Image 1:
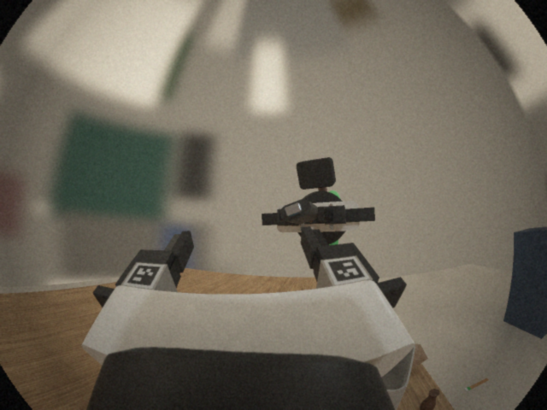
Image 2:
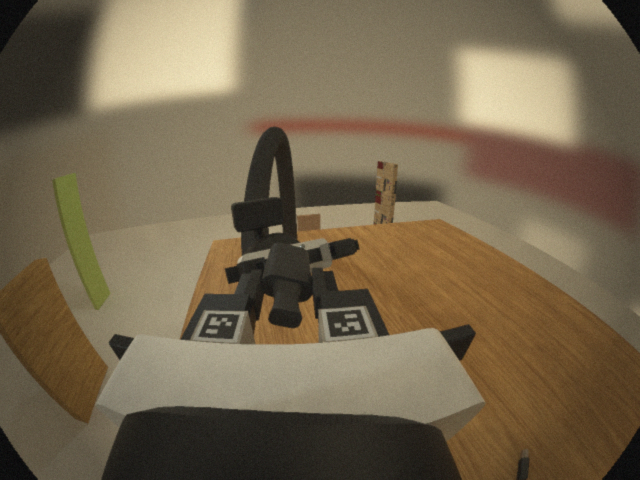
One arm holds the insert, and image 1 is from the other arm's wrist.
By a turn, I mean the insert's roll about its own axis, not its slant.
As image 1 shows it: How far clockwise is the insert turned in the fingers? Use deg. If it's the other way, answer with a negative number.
-17

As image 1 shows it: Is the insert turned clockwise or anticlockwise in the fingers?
anticlockwise

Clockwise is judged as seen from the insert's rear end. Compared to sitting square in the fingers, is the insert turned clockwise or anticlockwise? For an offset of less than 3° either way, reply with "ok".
clockwise

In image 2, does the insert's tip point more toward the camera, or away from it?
away
